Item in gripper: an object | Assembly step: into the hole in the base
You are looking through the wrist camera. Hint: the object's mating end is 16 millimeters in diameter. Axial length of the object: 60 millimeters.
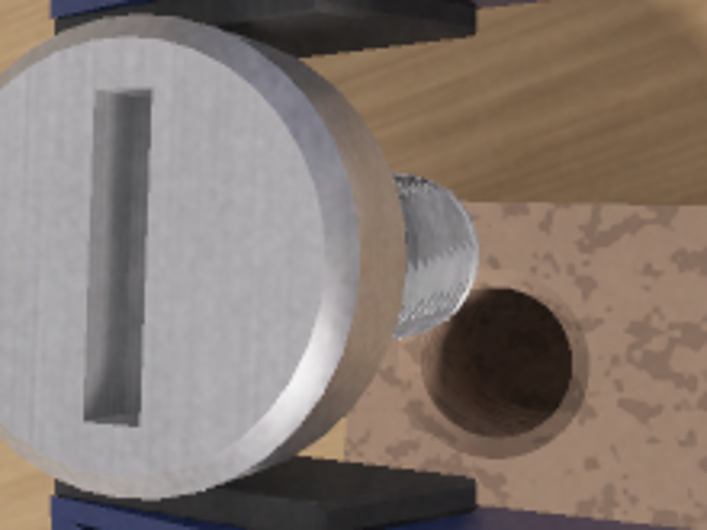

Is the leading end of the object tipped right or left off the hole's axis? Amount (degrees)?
Right, 3.7 degrees
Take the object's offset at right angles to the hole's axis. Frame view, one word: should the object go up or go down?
down
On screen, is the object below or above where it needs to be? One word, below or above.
above
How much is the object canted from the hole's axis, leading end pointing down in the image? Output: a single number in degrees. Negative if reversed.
-0.2
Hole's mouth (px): (491, 363)
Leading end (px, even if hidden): (401, 254)
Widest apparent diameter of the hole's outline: 155 px
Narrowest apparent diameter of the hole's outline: 150 px
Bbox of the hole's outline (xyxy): [416, 287, 569, 439]
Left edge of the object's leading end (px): (330, 254)
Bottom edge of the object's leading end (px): (401, 329)
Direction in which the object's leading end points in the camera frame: [0.43, 0.00, 0.90]
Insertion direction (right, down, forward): [0.37, 0.00, 0.93]
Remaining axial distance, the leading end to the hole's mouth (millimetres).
Can't tell exactly when looking along the axis: about 7 to 25 mm. A look from the side would help.
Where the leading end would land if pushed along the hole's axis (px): (440, 255)
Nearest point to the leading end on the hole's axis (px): (457, 375)
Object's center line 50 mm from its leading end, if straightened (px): (228, 253)
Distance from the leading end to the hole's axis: 13 mm
